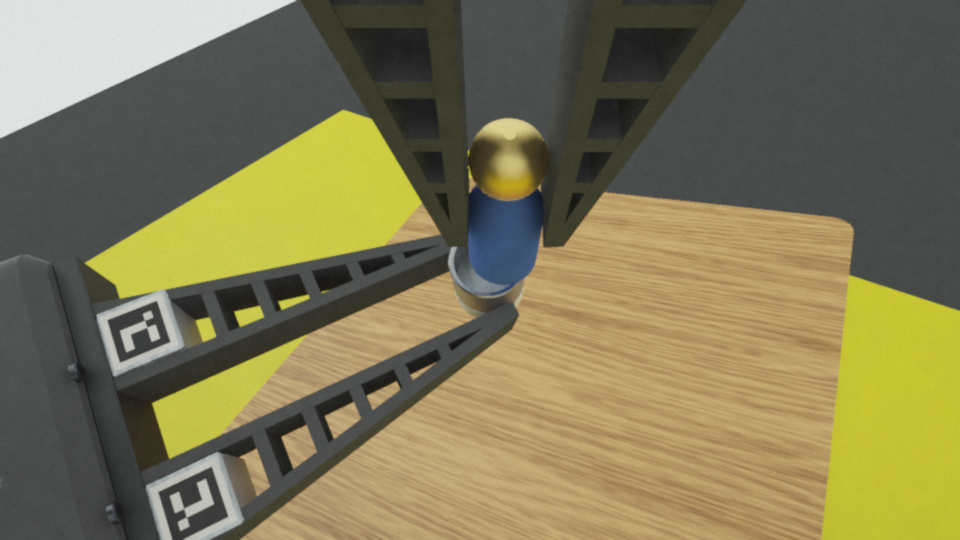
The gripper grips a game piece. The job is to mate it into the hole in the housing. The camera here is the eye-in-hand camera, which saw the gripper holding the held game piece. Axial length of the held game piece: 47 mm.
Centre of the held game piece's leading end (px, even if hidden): [502, 254]
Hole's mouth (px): [487, 260]
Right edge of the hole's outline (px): [521, 259]
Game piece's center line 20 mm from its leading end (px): [505, 213]
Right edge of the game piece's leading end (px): [534, 254]
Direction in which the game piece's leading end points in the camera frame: [0.00, 0.43, 0.90]
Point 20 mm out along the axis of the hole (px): [485, 229]
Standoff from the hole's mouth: 0.0080 m
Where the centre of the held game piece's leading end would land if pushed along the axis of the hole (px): [502, 266]
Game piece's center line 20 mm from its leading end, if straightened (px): [503, 220]
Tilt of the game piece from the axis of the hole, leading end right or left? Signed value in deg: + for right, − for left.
-1
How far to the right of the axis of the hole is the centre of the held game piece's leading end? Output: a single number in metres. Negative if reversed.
+0.0040
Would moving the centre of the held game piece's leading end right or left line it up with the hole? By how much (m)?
0.0040 m left
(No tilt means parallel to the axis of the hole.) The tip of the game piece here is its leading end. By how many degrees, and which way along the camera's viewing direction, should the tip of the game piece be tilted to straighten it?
5° away from the camera
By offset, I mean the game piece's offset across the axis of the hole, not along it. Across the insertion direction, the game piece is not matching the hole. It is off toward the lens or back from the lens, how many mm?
Toward the lens, 1.8 mm.
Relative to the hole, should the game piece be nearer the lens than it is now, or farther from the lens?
Farther
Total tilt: 5 degrees
